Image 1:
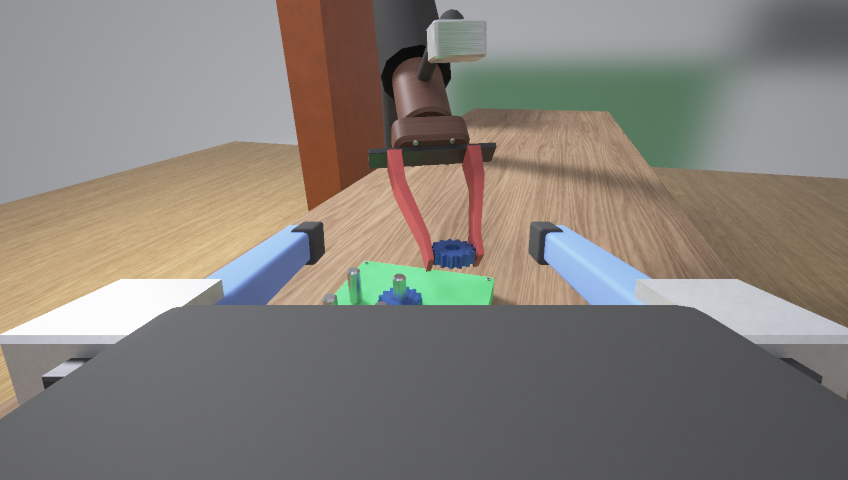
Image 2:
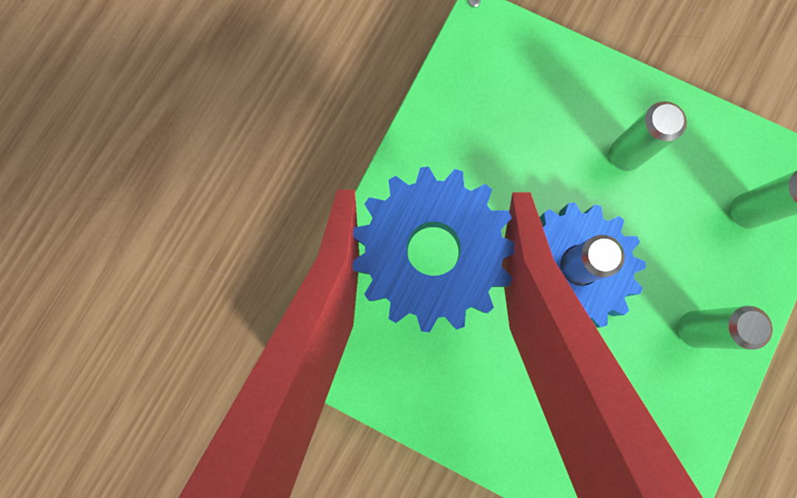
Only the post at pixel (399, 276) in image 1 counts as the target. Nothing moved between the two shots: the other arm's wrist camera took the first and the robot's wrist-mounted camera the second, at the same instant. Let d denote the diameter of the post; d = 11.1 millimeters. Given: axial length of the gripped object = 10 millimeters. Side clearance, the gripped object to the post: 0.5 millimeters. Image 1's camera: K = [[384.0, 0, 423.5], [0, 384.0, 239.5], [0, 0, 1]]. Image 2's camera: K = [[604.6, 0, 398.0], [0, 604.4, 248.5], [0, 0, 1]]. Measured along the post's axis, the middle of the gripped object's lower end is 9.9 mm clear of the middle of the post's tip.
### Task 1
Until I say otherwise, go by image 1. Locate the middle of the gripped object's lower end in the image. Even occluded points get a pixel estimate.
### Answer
(452, 259)

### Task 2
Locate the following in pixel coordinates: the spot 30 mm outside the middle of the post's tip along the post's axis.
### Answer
(397, 242)

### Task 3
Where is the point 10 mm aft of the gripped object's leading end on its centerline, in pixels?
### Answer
(452, 248)

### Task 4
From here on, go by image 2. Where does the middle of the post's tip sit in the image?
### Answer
(604, 255)

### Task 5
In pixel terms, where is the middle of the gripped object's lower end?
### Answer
(433, 252)

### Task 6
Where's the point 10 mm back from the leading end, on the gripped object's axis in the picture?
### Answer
(433, 248)

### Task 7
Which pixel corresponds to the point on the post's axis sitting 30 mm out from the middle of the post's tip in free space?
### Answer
(651, 235)

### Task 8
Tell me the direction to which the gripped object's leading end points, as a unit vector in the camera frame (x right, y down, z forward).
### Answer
[0.04, 0.09, 1.00]

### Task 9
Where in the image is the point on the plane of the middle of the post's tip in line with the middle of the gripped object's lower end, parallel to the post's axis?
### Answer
(431, 257)

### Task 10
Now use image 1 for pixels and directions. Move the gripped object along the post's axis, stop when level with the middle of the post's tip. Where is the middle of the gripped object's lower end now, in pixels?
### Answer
(452, 269)

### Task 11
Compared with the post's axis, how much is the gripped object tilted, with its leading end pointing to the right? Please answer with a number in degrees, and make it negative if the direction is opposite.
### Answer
-1

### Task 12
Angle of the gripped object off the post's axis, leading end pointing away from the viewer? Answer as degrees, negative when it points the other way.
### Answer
-4

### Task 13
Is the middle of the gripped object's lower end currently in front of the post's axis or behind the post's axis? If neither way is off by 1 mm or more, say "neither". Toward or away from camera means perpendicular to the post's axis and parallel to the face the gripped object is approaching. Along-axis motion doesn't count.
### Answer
behind

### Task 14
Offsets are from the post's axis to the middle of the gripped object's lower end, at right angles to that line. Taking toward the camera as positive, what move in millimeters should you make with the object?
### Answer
9 mm
